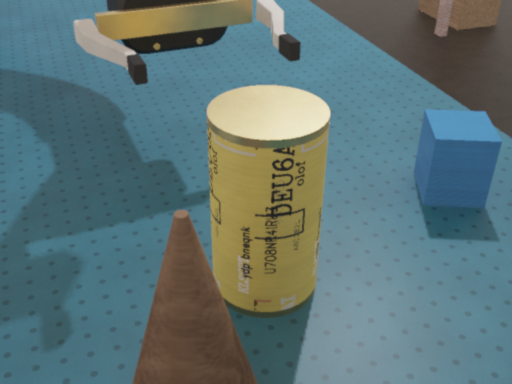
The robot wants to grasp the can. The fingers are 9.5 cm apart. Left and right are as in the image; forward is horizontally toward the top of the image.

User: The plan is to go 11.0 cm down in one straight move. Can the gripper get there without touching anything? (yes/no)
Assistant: no
